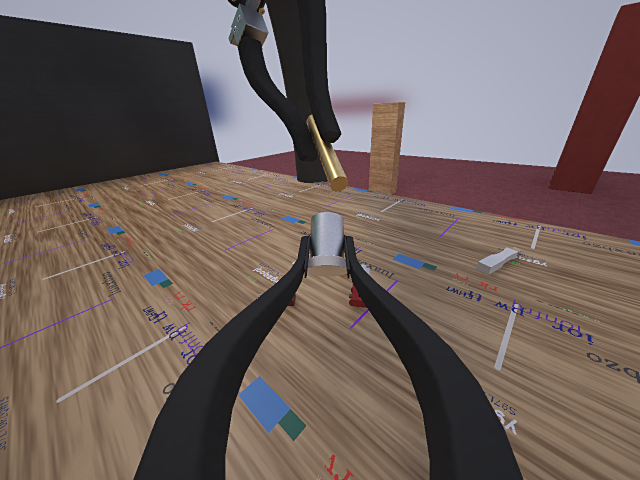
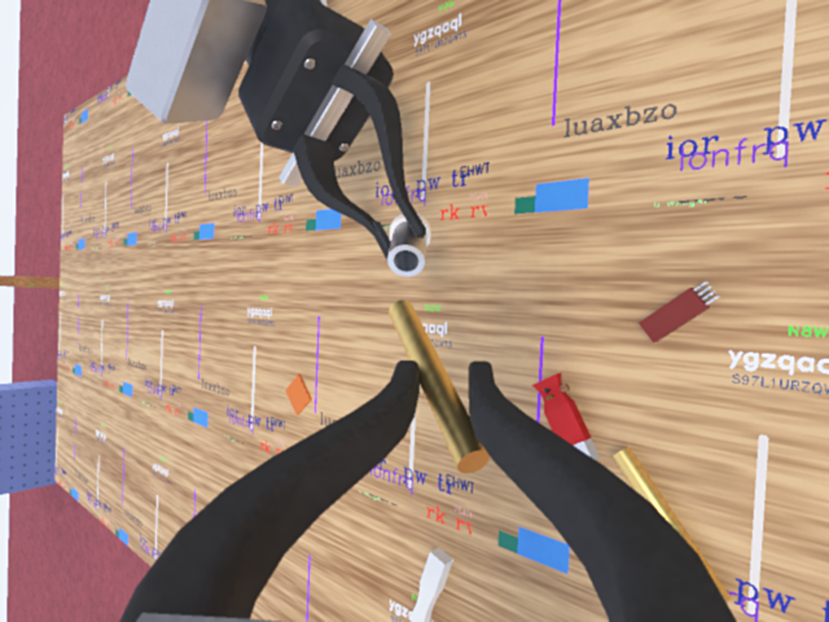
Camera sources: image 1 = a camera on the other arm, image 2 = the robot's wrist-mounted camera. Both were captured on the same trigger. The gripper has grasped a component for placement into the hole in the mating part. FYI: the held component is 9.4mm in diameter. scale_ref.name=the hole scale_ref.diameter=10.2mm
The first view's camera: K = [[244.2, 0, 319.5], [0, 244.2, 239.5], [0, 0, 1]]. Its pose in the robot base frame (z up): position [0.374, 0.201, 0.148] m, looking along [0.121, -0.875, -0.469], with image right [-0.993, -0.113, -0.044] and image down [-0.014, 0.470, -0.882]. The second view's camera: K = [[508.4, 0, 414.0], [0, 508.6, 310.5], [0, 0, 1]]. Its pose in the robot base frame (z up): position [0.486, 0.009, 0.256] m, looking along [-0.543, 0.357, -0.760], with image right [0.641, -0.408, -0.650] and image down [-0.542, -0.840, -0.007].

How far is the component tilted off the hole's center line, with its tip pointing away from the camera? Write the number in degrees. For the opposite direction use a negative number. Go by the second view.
4
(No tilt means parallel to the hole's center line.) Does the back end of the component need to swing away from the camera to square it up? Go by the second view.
Yes
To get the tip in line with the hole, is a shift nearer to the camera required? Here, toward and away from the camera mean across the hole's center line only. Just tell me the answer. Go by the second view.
yes
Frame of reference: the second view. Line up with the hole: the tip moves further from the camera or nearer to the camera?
nearer
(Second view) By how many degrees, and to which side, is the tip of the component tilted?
21° to the left
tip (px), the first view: [339, 184]
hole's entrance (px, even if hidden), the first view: [327, 220]
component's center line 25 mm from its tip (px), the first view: [328, 157]
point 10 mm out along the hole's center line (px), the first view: [327, 201]
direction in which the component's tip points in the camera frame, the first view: [0.20, 0.75, -0.63]
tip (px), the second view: [400, 310]
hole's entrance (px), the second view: [406, 261]
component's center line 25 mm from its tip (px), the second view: [421, 353]
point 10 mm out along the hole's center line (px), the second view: [403, 275]
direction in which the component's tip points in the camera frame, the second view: [-0.30, -0.58, 0.76]
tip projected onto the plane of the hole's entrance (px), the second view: [405, 276]
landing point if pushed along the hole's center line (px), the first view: [339, 224]
